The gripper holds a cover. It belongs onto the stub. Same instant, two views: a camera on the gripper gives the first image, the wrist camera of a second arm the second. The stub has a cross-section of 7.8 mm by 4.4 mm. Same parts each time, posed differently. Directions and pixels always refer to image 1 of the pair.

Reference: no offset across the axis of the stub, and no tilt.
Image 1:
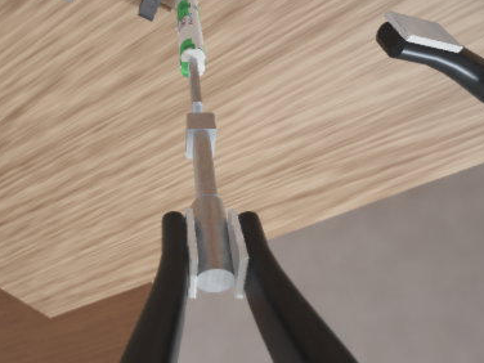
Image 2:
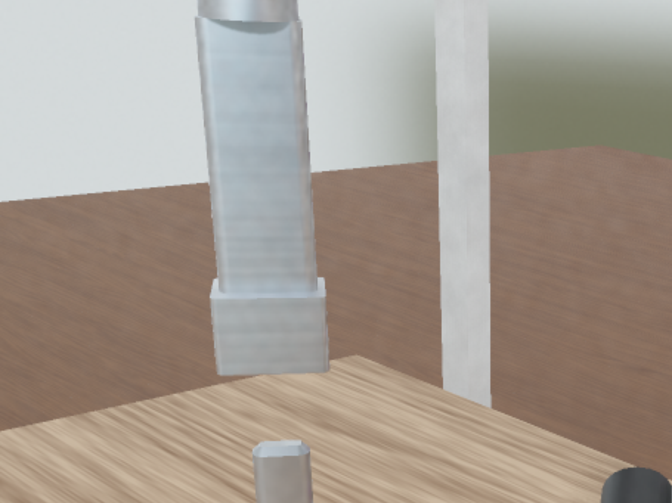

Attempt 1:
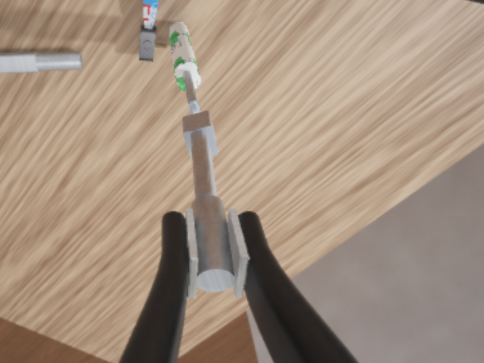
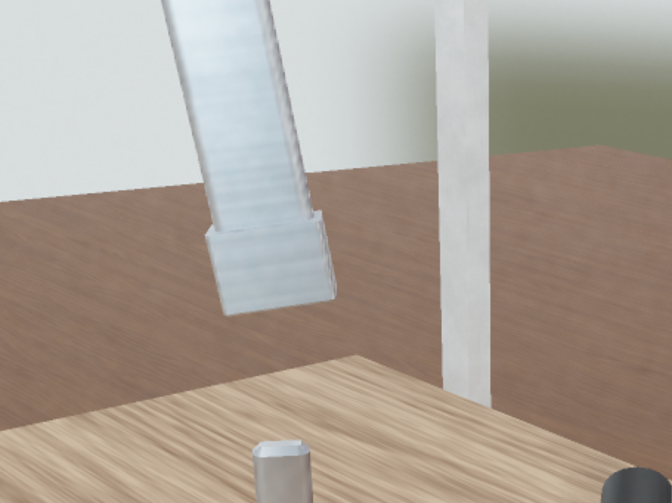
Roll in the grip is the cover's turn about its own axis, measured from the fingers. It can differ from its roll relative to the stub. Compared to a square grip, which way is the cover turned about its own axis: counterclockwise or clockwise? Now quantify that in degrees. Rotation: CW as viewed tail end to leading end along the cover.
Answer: counterclockwise, 17.4°
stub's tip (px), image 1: (194, 110)
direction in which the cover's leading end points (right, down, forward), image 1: [0.00, -0.74, 0.67]

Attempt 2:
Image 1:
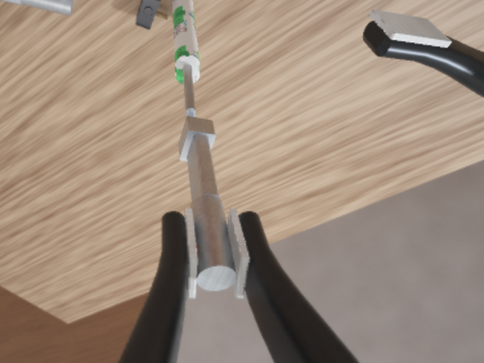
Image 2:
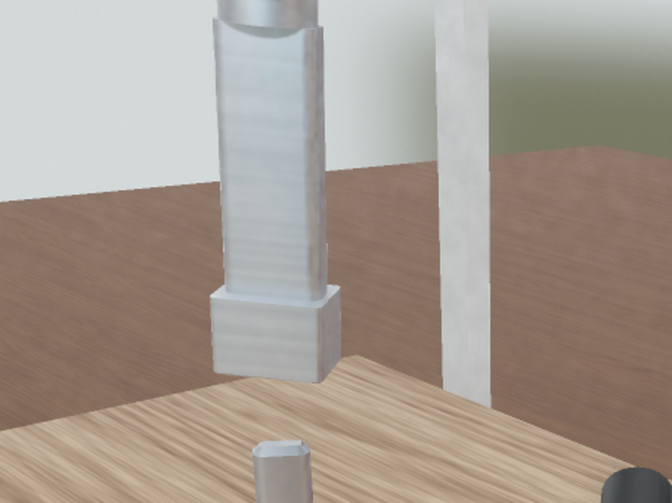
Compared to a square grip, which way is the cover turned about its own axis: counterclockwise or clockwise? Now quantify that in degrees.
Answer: clockwise, 12.4°
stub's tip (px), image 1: (190, 117)
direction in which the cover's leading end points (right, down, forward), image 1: [-0.03, -0.71, 0.70]

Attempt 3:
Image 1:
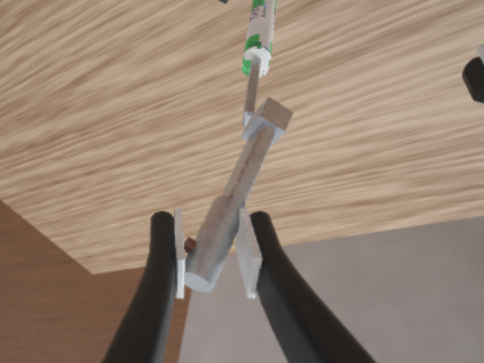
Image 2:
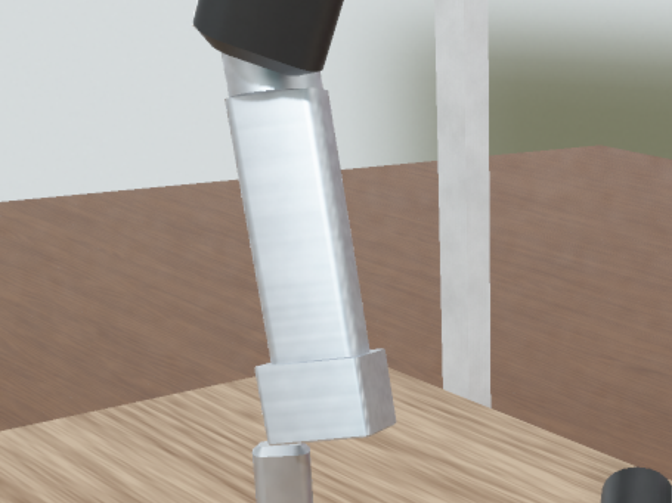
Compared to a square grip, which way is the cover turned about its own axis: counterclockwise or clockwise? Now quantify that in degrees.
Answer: clockwise, 19.5°
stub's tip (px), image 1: (247, 120)
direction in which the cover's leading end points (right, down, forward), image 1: [0.43, -0.78, 0.45]
